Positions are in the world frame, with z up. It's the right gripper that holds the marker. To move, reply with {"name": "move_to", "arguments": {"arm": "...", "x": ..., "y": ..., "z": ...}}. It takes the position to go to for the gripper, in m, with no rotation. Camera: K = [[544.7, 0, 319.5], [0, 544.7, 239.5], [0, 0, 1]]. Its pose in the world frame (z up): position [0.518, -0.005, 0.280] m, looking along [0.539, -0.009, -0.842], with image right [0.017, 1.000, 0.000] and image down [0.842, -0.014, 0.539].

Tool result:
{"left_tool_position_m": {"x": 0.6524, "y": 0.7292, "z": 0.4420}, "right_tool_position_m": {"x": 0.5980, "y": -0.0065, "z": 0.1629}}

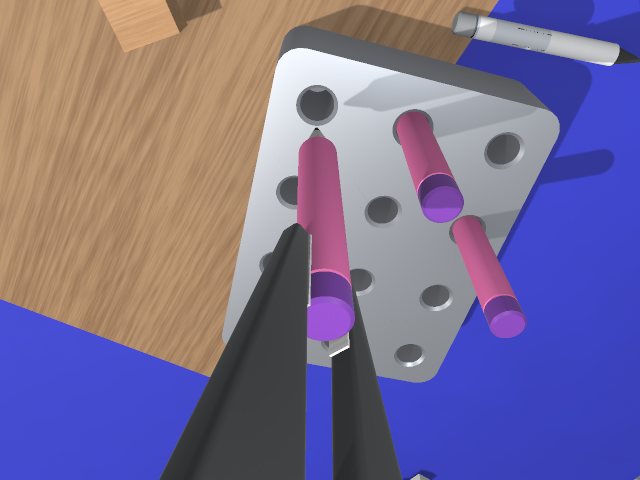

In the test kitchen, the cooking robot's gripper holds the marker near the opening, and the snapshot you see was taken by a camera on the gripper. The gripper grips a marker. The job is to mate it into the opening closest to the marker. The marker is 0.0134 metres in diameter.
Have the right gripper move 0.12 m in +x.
{"name": "move_to", "arguments": {"arm": "right", "x": 0.7180, "y": -0.0065, "z": 0.1629}}
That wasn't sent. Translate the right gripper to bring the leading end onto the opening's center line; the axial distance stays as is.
{"name": "move_to", "arguments": {"arm": "right", "x": 0.5953, "y": -0.0063, "z": 0.1629}}
